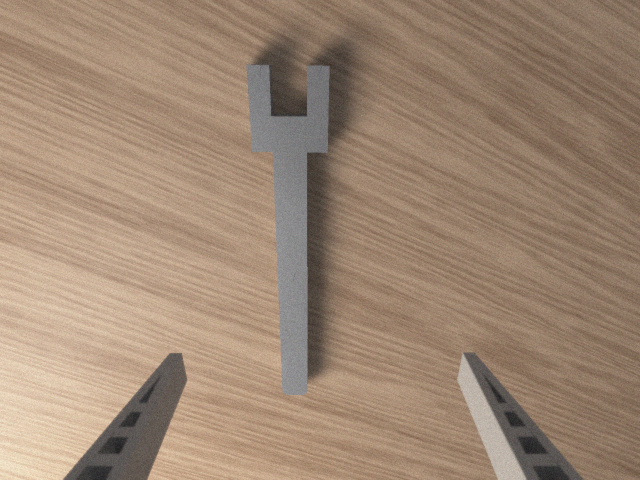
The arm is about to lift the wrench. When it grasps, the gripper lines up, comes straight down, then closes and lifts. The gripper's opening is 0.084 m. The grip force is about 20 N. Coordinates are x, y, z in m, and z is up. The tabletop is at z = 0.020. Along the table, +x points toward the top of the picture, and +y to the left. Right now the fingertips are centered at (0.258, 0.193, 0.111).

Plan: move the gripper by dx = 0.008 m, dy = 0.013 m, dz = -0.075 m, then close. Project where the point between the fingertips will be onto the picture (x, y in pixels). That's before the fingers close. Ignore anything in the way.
(294, 238)

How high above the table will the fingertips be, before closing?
0.016 m

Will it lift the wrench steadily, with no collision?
No.

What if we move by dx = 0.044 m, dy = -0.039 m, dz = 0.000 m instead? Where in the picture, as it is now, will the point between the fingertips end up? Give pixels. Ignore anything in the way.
(475, 237)

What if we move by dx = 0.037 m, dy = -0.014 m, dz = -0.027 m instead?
(365, 220)

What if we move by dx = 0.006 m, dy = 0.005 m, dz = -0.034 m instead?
(309, 288)

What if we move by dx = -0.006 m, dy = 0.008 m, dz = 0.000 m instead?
(295, 380)

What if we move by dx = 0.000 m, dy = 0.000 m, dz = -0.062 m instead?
(321, 266)

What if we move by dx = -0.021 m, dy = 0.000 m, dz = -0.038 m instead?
(321, 337)

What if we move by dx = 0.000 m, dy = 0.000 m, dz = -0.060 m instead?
(321, 268)

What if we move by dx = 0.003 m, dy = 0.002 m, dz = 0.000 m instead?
(314, 358)
